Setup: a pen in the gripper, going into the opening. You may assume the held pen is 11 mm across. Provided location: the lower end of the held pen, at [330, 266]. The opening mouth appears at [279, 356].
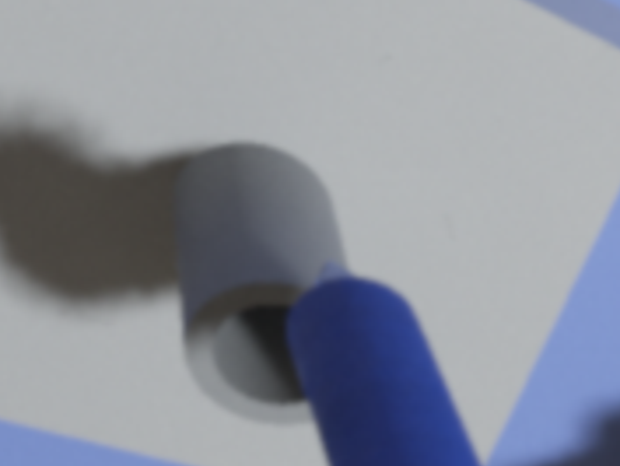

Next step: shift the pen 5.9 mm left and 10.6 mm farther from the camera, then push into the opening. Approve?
Not yet. Swing the pen's back end 4° left, pivoting on its leading end. Then make that move, and slide it straight in.
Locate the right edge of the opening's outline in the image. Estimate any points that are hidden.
[342, 352]
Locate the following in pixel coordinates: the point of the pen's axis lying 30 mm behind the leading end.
[391, 427]
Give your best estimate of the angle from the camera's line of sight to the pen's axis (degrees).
27°
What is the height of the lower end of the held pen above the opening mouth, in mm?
2.1 mm
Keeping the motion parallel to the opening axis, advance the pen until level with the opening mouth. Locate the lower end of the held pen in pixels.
[328, 256]
